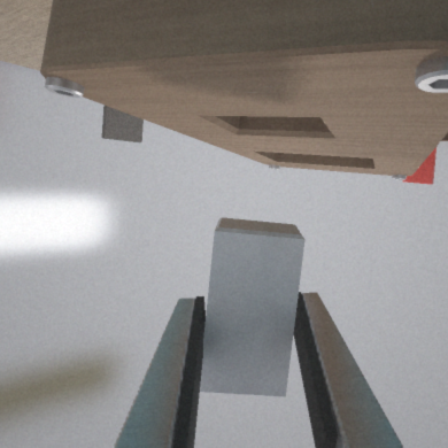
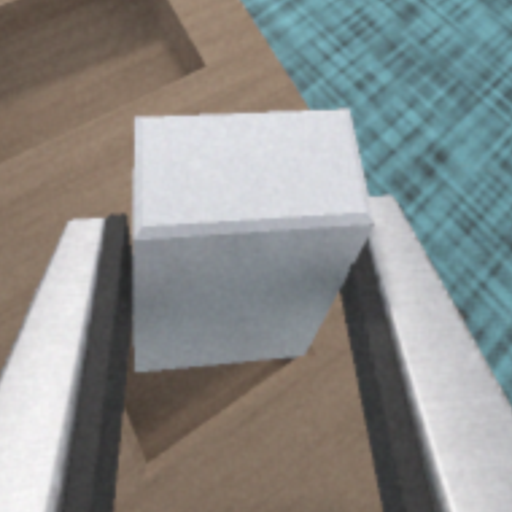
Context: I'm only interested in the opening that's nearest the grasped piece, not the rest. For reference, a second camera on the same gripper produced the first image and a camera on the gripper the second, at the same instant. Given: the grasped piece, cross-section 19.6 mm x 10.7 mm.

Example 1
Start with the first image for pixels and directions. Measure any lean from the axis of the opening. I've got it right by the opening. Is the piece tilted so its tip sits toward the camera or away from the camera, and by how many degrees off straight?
Tip toward the camera, 8.3°

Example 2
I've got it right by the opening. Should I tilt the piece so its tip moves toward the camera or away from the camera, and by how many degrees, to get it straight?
Tip away from the camera, 8.3°
